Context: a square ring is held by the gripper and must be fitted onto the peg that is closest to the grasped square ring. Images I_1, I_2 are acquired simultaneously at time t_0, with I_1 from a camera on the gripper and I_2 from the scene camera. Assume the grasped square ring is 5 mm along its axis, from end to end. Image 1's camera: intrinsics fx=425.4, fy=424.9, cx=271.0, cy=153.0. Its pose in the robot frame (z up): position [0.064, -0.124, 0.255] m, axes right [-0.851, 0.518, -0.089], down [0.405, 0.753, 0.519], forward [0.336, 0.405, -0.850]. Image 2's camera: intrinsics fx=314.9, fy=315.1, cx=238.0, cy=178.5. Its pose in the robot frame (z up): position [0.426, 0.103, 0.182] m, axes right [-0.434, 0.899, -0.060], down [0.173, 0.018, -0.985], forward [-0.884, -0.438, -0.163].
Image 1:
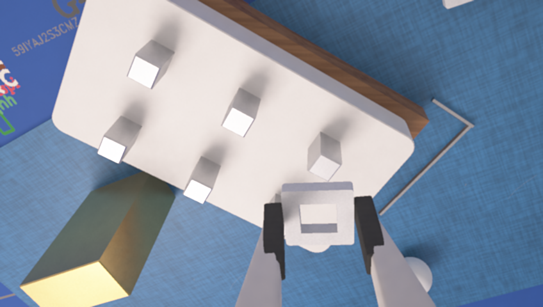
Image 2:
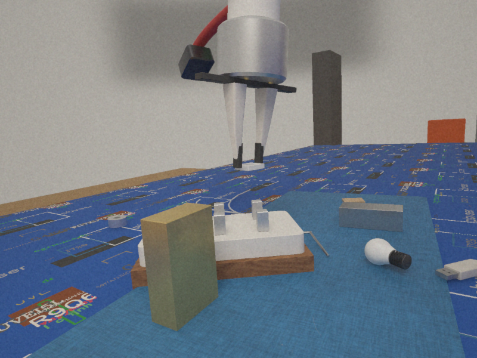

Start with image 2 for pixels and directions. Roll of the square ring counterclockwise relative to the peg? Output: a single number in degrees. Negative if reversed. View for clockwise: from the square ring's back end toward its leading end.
+35
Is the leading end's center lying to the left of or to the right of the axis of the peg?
Left
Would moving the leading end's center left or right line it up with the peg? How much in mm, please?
Right, 5.9 mm
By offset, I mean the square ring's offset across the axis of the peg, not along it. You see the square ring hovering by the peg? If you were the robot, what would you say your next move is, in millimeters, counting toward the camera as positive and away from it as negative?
+2.9 mm
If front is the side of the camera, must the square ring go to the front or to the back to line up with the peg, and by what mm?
To the front, 2.9 mm.
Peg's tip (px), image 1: (324, 168)
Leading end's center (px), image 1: (318, 209)
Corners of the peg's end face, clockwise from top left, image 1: (321, 155), (340, 165), (327, 180), (309, 171)
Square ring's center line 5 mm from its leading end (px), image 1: (318, 218)
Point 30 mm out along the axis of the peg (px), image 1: (325, 212)
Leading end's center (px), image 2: (249, 168)
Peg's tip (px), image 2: (256, 200)
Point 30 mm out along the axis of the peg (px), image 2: (255, 174)
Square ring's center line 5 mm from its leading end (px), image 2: (249, 164)
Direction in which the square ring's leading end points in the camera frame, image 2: [0.06, 0.98, 0.16]
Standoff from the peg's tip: 36.0 mm
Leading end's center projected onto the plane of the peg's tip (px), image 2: (251, 200)
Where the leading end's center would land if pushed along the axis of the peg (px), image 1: (317, 156)
